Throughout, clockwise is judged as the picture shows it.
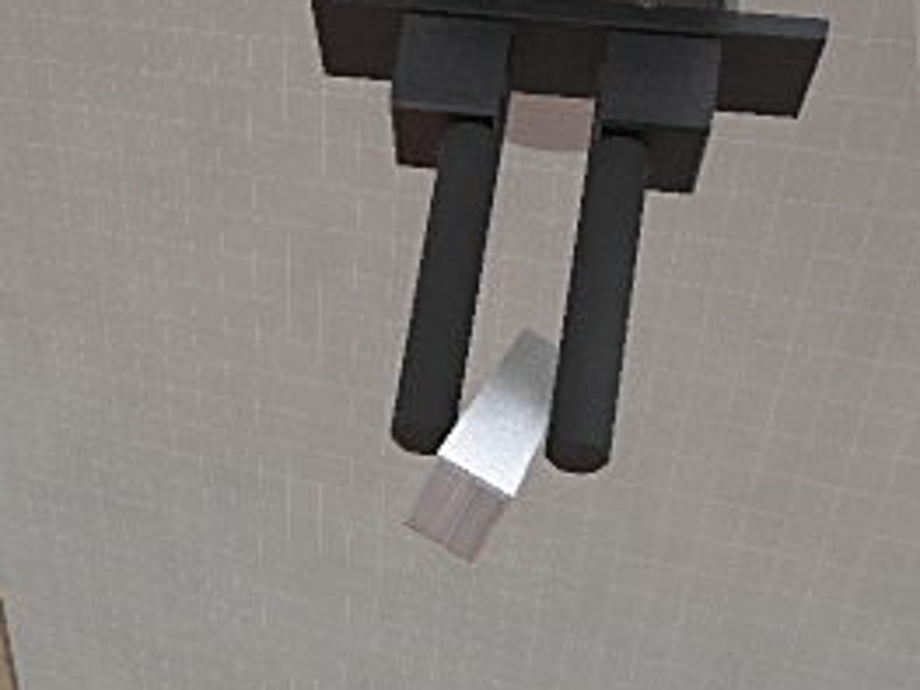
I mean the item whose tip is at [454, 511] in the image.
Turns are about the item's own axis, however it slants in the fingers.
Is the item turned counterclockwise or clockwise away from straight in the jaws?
Clockwise
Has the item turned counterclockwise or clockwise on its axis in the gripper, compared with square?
Clockwise
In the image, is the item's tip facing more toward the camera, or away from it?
Toward
